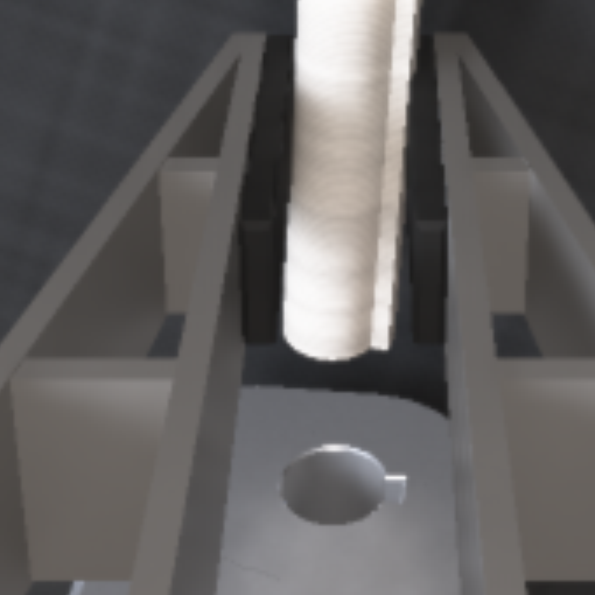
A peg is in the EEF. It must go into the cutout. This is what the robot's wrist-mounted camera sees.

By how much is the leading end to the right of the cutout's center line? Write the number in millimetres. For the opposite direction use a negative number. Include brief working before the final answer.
Leading end at (330, 328), cutout at (334, 484)
Gap along the axis ≈ 8.6 mm
Pushed straight in, it lands at (331, 412)
Its miss has a component of 1.3 px to the left
Scale that way ≈ 12.13 px/mm
Offset = 1.3 / 12.13 = 0.1 mm
Answer: -0.1
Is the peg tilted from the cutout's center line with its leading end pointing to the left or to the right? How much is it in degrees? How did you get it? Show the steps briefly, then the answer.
Leading end at (330, 328)
20 mm back along its center line: (343, 118)
If it were straight, that would be at (327, 116)
The difference has a component of 15.5 px to the right
At about 12.79 px/mm, that's 15.5 / 12.79 = 1.2 mm
Its tail end leans asin(1.2 / 20) = 3° that way, so its leading end points to the left
Answer: left, 3°
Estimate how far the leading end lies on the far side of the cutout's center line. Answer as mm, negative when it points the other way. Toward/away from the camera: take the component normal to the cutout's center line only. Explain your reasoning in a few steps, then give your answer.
Leading end at (330, 328), cutout at (334, 484)
Gap along the axis ≈ 8.6 mm
Pushed straight in, it lands at (331, 412)
Its miss has a component of 72.1 px further from the camera
Scale that way ≈ 8.5 px/mm
Offset = 72.1 / 8.5 = 8.5 mm
Answer: 8.5
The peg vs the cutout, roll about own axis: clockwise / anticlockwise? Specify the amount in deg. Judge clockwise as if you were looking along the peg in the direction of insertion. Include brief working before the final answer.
Across its leading end, its midline runs from (278, 315) to (383, 341)
Matched to the cutout, that would run from (276, 321) to (385, 335)
So it's rolled about 10° clockwise
Answer: clockwise, 10°
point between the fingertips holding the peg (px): (350, 85)
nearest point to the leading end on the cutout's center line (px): (332, 396)
